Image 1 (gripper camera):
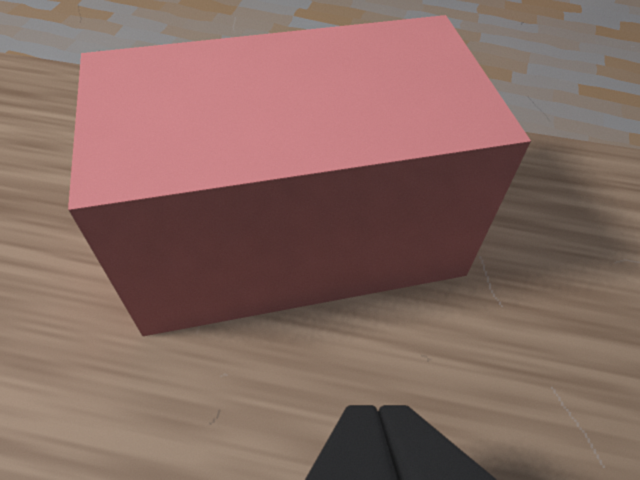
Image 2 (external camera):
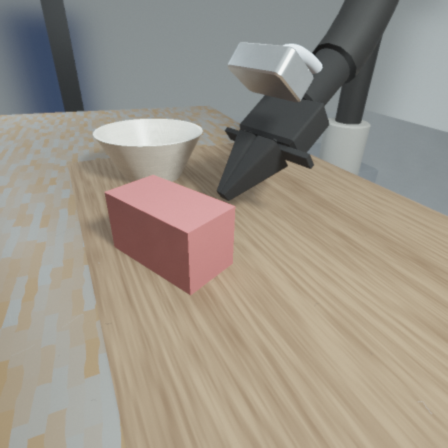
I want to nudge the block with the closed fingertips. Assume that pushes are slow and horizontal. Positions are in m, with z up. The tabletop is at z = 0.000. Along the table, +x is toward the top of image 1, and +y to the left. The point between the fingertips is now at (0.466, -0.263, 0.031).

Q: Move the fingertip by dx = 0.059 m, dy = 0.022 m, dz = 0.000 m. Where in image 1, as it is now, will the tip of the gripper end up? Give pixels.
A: (273, 194)

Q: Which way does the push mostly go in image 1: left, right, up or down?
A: up

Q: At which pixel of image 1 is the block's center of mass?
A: (293, 176)

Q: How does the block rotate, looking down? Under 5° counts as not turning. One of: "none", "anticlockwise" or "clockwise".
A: clockwise
